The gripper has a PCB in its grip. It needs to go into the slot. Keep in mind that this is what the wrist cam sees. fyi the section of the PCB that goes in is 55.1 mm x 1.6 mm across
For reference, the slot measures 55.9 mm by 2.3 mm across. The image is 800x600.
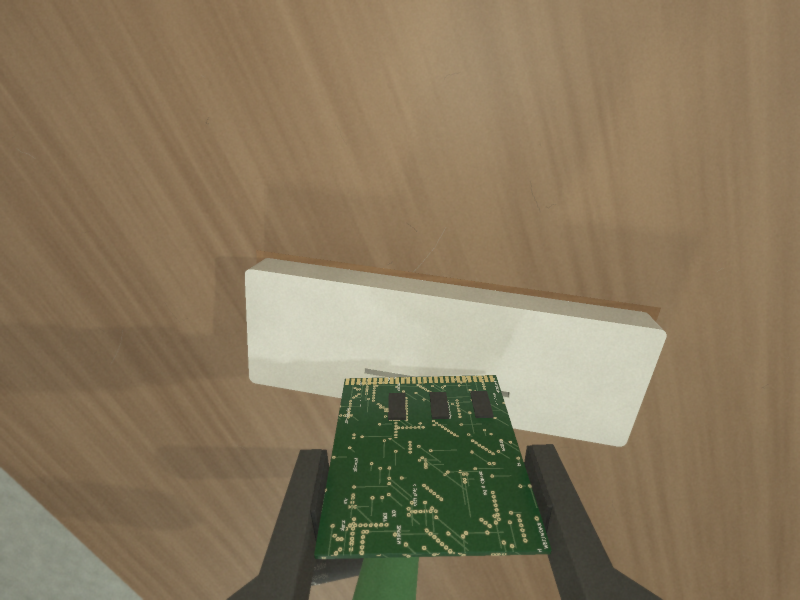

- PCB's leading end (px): x=420, y=378
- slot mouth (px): x=435, y=383
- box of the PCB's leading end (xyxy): [346, 374, 493, 381]
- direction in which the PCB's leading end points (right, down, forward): [-0.01, -0.47, 0.88]
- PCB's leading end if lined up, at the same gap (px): x=434, y=392
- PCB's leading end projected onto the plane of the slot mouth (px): x=422, y=368

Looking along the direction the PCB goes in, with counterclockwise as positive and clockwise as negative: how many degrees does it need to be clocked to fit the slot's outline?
-7°

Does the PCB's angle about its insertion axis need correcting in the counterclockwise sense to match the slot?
No.

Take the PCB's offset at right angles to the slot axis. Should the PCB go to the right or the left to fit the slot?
It should go to the right.

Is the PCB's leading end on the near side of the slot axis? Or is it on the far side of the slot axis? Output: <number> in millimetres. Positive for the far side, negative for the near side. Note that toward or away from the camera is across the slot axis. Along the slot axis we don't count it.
-5.2

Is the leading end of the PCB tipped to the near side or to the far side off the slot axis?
near side

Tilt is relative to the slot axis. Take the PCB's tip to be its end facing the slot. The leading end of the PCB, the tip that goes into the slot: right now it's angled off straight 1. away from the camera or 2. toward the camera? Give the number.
2

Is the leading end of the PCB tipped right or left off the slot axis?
left
